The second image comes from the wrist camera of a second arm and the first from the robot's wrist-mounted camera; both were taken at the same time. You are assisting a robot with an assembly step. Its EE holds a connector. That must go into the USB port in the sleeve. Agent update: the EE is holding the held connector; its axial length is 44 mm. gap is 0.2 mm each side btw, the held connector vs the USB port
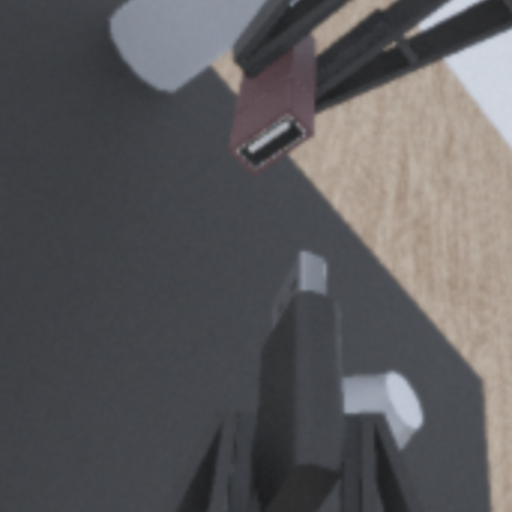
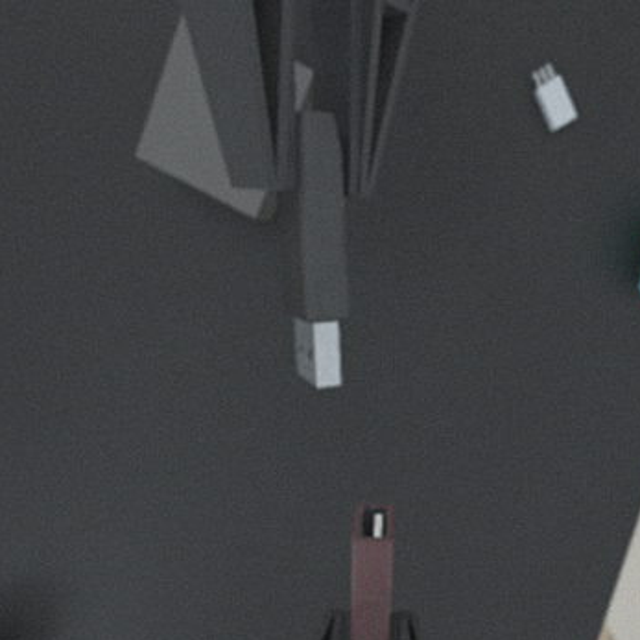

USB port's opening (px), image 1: (271, 142)
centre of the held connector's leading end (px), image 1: (299, 279)
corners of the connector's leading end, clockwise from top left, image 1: (301, 249), (326, 258), (296, 307), (272, 299)
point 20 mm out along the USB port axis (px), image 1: (265, 200)
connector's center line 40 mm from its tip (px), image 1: (299, 471)
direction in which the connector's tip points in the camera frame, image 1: [-0.06, -0.52, 0.85]
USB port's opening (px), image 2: (374, 521)
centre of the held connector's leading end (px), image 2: (318, 379)
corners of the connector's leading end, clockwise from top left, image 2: (297, 373), (319, 370), (340, 385), (317, 388)
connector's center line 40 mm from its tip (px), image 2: (305, 147)
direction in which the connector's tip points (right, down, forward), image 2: [0.01, 0.93, 0.36]
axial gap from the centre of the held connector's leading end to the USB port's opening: 30 mm
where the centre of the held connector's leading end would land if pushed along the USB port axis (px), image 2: (320, 516)
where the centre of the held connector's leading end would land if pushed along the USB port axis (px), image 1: (302, 185)
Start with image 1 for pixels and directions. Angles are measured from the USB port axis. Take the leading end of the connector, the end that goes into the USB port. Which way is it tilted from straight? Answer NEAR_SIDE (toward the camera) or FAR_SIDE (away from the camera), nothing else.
NEAR_SIDE
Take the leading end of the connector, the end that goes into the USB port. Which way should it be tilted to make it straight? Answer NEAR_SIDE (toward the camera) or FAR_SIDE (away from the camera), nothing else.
FAR_SIDE
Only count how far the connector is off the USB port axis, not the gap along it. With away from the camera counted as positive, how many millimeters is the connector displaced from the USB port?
9 mm
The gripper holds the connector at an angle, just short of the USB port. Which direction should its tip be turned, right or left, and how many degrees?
Right, 2 degrees
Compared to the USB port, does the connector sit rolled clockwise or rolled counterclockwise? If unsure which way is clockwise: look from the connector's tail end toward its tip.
counterclockwise
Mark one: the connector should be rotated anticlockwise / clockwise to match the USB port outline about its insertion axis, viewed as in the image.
clockwise
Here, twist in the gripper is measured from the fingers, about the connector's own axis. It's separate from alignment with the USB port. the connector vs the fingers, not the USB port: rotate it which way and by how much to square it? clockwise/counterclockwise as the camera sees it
counterclockwise, 24°
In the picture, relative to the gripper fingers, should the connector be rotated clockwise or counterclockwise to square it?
It should be rotated counterclockwise.
